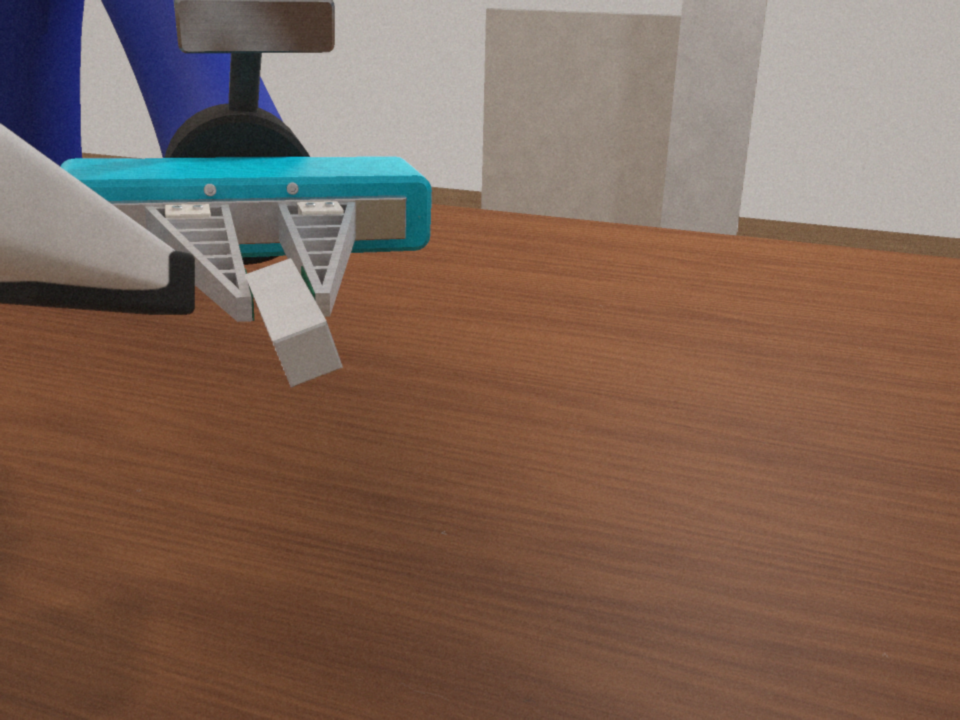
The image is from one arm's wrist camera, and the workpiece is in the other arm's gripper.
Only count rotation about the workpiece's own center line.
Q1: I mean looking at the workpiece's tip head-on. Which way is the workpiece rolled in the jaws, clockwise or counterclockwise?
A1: Counterclockwise
